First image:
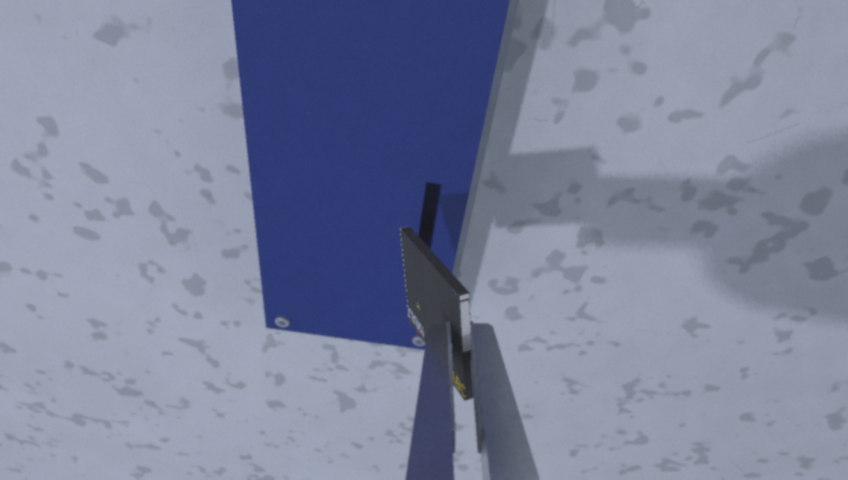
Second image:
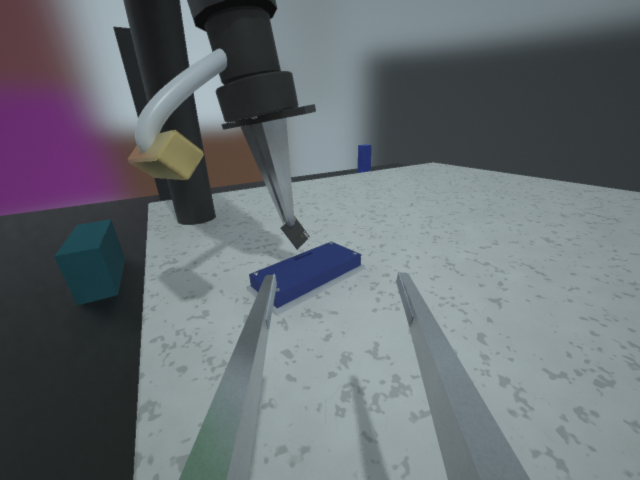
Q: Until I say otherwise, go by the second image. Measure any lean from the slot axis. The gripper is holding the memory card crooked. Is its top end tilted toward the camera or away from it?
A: away
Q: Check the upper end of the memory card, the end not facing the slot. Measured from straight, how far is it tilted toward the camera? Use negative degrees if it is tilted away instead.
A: -7°
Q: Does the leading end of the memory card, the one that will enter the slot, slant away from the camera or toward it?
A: toward
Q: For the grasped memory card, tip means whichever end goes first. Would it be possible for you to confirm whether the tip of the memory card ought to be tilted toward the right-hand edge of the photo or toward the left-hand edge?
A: It ought to be tilted toward the left-hand edge.
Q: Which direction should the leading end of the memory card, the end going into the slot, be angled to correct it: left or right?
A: left
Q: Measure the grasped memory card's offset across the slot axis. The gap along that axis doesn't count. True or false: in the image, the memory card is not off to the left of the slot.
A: True
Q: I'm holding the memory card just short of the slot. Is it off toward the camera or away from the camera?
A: It's off toward the camera.
